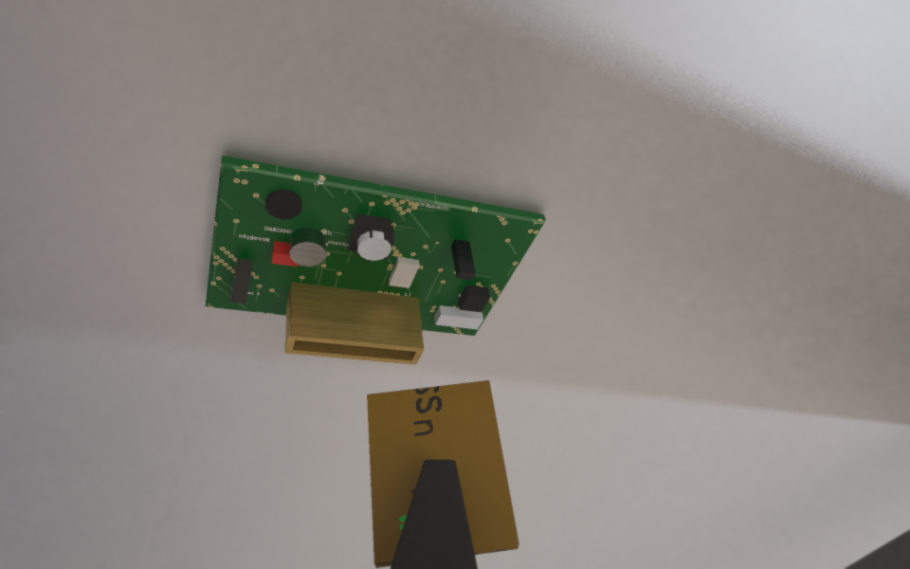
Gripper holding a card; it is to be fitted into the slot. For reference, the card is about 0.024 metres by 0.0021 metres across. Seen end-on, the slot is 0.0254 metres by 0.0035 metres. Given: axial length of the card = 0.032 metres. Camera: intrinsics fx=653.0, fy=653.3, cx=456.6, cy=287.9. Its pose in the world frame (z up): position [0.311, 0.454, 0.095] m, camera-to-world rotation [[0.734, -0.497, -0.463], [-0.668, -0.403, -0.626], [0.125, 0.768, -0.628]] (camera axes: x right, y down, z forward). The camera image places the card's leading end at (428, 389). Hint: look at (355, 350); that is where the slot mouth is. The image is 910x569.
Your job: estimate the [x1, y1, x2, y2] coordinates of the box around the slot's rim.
[292, 340, 416, 360]
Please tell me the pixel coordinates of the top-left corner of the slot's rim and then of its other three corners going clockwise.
(295, 340), (416, 351), (411, 360), (292, 349)
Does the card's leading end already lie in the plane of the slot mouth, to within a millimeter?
no
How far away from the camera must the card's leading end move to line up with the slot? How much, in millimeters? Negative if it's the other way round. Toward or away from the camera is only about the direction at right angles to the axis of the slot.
2.4
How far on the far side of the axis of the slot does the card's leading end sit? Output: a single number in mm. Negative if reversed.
-2.4
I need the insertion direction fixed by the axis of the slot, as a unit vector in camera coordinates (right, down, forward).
[-0.12, -0.77, 0.63]
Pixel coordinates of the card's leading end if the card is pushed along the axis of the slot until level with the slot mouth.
(423, 338)
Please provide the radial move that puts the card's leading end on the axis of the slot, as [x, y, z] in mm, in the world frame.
[-11.7, 8.1, 0.0]
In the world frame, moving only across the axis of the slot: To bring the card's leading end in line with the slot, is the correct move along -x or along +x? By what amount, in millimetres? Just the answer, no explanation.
11.7 mm -x
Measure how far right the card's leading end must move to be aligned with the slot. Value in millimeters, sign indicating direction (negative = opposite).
-14.0
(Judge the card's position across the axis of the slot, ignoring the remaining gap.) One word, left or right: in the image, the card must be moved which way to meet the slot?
left
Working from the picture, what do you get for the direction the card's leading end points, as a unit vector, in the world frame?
[0.00, 0.00, -1.00]
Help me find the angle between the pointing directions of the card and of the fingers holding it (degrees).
9
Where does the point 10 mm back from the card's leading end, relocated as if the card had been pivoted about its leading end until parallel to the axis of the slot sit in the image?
(433, 435)
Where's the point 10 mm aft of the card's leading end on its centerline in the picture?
(433, 435)
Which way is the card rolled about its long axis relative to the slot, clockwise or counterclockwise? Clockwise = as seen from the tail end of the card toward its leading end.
counterclockwise
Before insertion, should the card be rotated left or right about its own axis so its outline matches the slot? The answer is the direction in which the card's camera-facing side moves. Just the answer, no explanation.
right
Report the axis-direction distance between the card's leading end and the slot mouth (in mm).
12.2
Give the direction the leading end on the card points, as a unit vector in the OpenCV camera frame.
[-0.12, -0.77, 0.63]
